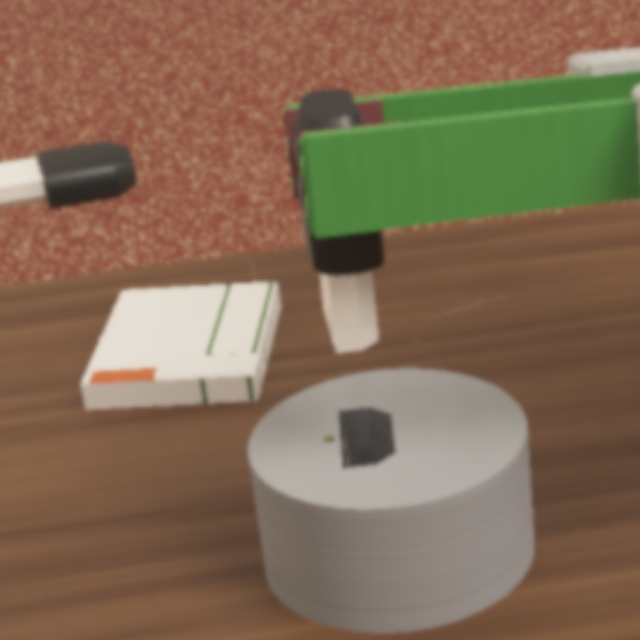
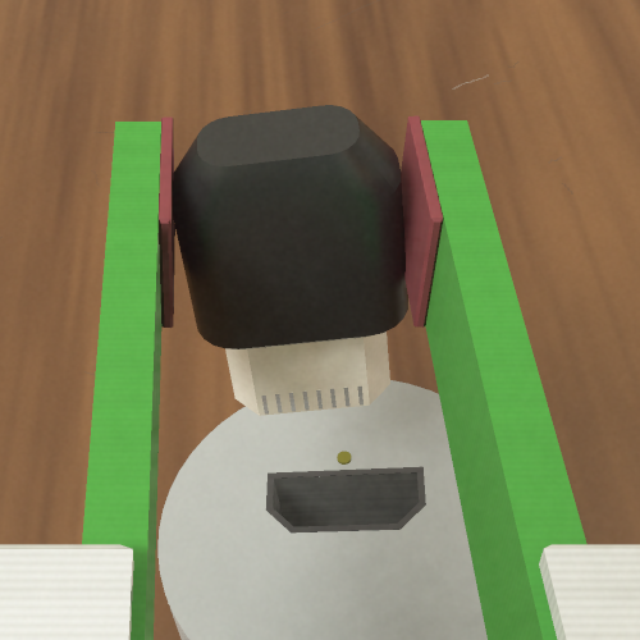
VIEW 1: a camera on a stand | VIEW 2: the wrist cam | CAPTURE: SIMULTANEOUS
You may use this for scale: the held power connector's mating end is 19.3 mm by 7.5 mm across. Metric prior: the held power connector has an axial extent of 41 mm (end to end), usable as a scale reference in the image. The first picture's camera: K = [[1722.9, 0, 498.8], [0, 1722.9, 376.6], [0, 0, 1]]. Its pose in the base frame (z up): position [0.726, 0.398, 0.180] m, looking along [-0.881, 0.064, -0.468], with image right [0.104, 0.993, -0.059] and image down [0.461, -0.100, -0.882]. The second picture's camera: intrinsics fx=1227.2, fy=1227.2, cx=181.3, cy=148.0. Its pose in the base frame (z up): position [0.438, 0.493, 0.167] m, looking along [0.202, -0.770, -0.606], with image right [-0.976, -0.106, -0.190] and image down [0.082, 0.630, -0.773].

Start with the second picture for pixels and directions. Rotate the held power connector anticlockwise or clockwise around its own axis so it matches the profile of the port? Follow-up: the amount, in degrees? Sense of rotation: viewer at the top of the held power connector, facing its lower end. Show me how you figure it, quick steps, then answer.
Across its lower end, its midline runs from (235, 395) to (389, 380)
Matched to the port, that would run from (235, 390) to (390, 385)
So it's rolled about 5° anticlockwise
Answer: 5° clockwise
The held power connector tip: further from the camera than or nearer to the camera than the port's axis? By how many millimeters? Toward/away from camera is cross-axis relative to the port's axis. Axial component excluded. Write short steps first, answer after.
The second picture: lower end at (312, 387), port at (344, 500)
The first picture: lower end at (351, 328), port at (366, 436)
Let g be the gap along the axis, d the offset away from the second picture's camera, and s the offset to the right in the second picture
s ≈ -1.5 mm
In the second picture it looks 13.8 mm out along the axis: 0.58 g + 0.81 d + 0.01 s = 13.8
In the first picture it looks 18.9 mm out along the axis: 0.87 g - 0.07 d + 0.49 s = 18.9
Solving: g = 22.6 mm, d = 0.8 mm
Answer: 0.8 mm further
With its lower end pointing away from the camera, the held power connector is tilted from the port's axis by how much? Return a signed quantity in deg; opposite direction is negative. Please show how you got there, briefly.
Lower end at (312, 387)
30 mm back along its center line: (287, 210)
If it were straight, that would be at (277, 208)
The difference has a component of 2.8 px nearer to the camera
At about 6.0 px/mm, that's 2.8 / 6.0 = 0.5 mm
Its top leans asin(0.5 / 30) = 1° that way, so its lower end points further from the camera
Answer: 1
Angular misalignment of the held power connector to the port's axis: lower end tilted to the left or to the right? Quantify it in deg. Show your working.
Lower end at (312, 387)
30 mm back along its center line: (287, 210)
If it were straight, that would be at (277, 208)
The difference has a component of 9.6 px to the right
At about 9.15 px/mm, that's 9.6 / 9.15 = 1.0 mm
Its top leans asin(1.0 / 30) = 2° that way, so its lower end points to the left
Answer: 2° left
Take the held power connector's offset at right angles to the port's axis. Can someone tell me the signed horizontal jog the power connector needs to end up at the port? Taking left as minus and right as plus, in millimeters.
+1.5 mm
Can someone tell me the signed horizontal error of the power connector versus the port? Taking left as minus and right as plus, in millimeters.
-1.5 mm
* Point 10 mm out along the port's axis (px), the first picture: (361, 387)
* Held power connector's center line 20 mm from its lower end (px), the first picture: (340, 221)
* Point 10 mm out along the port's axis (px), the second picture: (336, 453)
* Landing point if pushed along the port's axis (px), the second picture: (333, 496)
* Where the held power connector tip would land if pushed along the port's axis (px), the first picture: (364, 440)
